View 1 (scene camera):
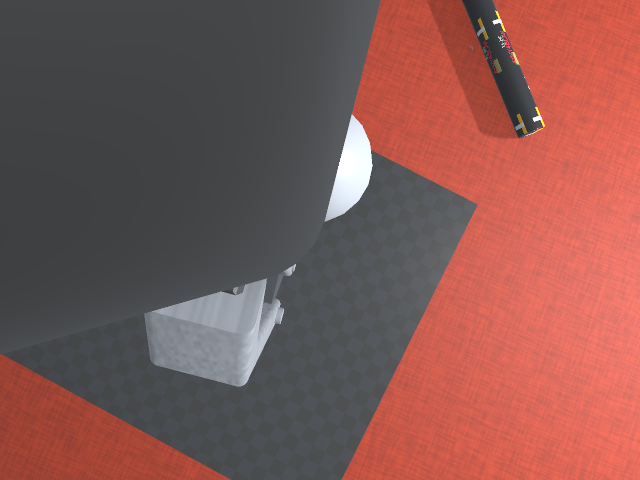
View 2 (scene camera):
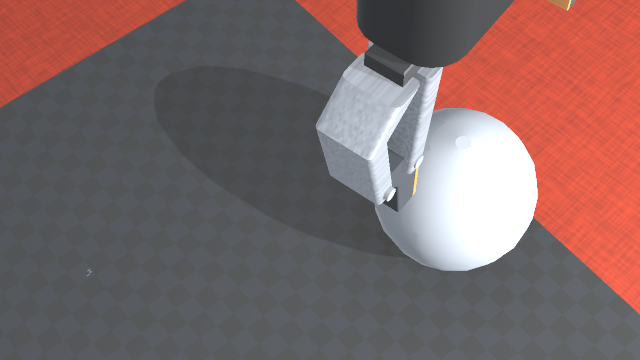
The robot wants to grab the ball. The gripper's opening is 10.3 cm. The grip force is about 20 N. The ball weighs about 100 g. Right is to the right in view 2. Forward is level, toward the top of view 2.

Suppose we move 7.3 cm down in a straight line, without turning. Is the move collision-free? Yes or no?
Yes
